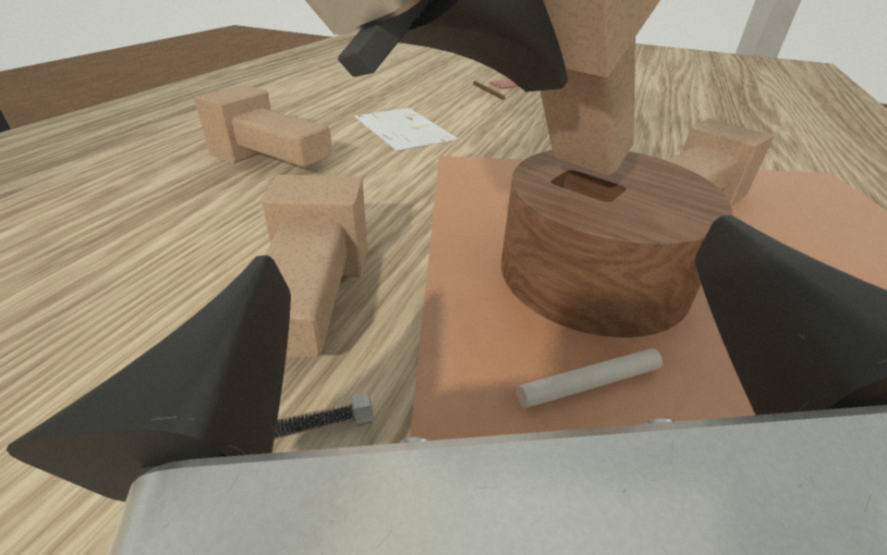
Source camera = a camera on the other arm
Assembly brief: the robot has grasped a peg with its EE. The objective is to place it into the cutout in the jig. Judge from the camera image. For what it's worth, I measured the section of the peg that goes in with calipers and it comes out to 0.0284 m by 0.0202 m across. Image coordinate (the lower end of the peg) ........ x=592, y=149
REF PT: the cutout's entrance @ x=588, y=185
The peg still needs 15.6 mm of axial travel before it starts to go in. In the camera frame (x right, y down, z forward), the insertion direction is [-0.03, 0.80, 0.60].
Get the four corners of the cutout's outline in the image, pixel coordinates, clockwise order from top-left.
x=547, y=182, x=569, y=168, x=629, y=187, x=609, y=203
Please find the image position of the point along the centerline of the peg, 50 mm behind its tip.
x=582, y=50
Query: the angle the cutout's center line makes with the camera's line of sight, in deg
66 degrees
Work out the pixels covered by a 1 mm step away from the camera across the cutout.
1.0
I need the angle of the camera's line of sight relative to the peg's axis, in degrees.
39 degrees
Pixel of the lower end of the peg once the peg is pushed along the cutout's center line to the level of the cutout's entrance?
x=584, y=183
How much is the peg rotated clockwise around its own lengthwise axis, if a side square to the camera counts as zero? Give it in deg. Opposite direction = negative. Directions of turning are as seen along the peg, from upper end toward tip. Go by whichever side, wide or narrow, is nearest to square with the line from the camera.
33
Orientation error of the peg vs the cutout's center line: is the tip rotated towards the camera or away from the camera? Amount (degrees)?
away, 32 degrees
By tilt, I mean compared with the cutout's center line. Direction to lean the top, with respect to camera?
Away from the camera.
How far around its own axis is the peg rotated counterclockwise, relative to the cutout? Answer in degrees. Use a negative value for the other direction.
-1
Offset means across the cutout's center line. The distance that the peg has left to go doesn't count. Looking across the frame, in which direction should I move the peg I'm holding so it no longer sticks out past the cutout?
To the right.
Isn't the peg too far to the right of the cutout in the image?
No
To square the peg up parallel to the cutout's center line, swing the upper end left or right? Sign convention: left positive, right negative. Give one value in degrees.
-11
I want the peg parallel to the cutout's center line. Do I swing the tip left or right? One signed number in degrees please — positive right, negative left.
-11
